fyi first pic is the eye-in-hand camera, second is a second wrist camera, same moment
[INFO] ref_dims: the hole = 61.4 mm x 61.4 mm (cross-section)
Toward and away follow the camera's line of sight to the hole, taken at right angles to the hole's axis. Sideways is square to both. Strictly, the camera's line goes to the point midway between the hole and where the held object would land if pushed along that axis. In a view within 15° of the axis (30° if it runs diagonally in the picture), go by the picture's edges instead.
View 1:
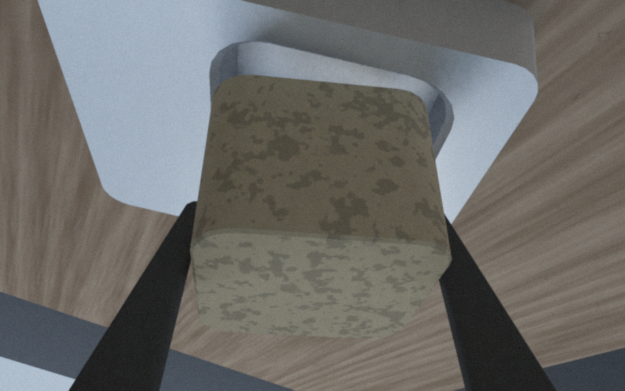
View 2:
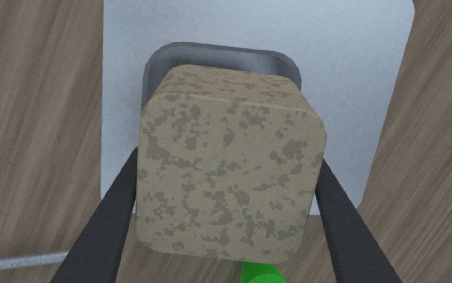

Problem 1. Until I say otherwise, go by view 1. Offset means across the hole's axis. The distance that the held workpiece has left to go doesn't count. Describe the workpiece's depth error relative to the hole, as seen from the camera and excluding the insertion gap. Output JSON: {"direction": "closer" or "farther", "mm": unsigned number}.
{"direction": "closer", "mm": 2}

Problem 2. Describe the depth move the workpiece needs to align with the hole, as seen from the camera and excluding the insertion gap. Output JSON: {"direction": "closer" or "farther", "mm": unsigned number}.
{"direction": "farther", "mm": 2}

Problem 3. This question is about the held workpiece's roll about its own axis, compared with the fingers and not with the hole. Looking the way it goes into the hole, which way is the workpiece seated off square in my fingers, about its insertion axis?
Clockwise

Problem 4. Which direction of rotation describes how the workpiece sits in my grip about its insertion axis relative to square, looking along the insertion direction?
Clockwise

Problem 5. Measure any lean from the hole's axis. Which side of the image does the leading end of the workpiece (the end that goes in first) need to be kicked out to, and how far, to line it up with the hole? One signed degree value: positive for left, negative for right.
-10.8°

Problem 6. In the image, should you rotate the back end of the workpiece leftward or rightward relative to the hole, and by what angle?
Leftward, 10.8°

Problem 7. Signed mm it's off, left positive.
2 mm

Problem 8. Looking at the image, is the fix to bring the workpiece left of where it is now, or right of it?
The fix is to bring it right.
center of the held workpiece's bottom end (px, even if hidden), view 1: (312, 151)
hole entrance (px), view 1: (320, 144)
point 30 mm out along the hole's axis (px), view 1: (299, 231)
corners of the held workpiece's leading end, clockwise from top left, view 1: (214, 71), (433, 92), (382, 210), (217, 198)
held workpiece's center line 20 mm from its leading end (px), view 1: (312, 211)
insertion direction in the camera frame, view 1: [0.19, -0.80, 0.56]
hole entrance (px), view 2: (220, 125)
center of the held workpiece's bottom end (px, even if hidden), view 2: (226, 136)
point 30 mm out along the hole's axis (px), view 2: (235, 154)
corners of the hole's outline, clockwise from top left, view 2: (149, 43), (302, 59), (276, 191), (141, 188)
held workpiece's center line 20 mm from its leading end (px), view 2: (226, 155)
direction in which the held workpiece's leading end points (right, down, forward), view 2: [0.00, -0.37, 0.93]
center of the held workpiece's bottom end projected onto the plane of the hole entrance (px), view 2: (223, 131)
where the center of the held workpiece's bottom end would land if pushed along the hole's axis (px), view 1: (315, 137)

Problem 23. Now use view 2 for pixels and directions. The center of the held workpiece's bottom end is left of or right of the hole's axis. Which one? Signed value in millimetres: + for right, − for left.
0

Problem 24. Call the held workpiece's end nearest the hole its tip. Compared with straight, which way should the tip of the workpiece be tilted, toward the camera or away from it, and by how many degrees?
Toward the camera, 5.1°

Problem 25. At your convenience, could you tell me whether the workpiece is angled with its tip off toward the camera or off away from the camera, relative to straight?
Away
